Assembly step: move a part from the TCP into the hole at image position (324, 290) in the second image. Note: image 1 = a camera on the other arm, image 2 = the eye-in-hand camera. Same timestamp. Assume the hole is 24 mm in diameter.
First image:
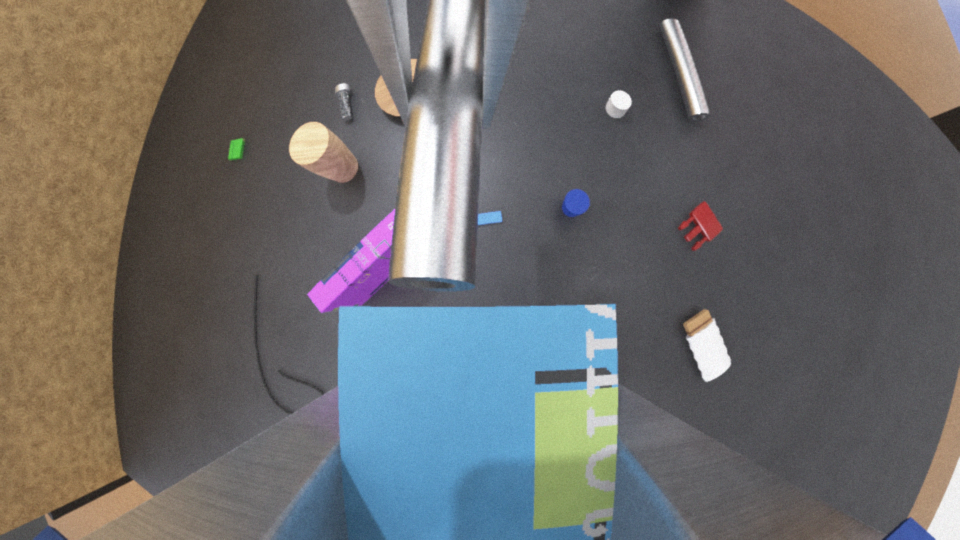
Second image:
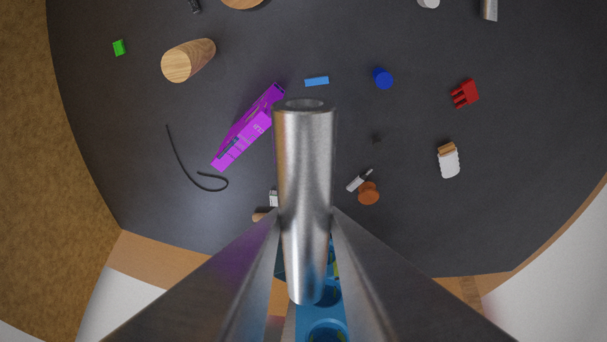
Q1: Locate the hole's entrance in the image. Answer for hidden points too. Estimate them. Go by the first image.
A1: (478, 326)
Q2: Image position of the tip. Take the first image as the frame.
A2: (431, 284)
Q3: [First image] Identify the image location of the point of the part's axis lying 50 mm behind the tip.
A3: (443, 126)
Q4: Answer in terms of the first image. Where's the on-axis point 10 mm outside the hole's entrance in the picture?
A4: (477, 290)
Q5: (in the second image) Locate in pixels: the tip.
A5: (306, 289)
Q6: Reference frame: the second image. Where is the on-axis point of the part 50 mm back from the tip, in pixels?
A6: (305, 238)
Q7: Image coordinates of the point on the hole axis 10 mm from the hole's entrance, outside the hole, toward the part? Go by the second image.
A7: (324, 283)
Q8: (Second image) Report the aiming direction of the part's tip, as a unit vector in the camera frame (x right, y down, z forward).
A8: [0.01, 0.86, 0.51]
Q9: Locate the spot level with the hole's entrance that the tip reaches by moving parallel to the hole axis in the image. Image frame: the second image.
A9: (306, 297)
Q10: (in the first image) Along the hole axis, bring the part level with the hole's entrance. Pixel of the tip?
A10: (431, 325)
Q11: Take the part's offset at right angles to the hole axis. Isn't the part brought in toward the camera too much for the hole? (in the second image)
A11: Yes
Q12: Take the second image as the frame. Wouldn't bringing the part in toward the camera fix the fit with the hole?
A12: No
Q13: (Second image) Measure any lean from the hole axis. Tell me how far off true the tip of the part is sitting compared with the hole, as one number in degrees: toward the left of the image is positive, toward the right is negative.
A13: 3°
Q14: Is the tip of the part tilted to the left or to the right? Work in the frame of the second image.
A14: The tip is tilted to the left.
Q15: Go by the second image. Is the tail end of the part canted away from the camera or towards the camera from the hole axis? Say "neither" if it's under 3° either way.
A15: neither
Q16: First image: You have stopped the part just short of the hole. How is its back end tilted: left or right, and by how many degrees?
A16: Right, 3°
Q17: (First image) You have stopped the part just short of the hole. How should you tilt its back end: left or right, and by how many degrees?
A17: Left, 3°
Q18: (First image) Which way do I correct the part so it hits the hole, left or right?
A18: right
